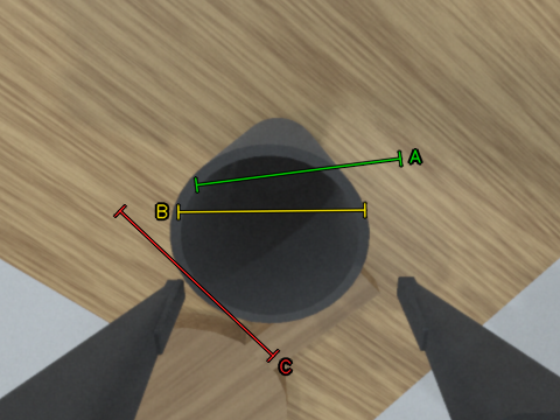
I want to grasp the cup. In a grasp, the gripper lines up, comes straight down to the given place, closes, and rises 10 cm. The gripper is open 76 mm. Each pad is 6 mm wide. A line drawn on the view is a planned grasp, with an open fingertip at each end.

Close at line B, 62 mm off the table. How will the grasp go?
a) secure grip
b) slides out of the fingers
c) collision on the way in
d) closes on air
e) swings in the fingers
a
